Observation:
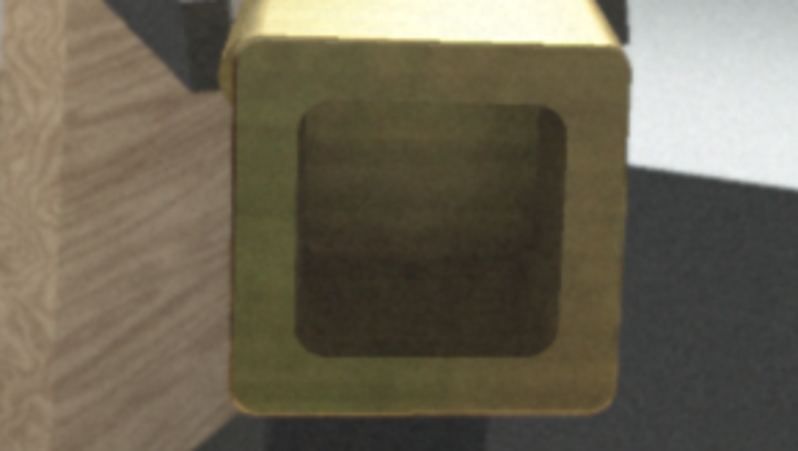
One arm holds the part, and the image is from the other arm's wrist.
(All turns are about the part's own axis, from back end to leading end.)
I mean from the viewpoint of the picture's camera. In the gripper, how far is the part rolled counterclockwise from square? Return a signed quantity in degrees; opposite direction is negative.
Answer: -7
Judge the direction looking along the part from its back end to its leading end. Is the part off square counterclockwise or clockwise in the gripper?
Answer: Counterclockwise
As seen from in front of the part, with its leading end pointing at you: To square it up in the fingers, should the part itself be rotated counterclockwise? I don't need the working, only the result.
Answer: Yes
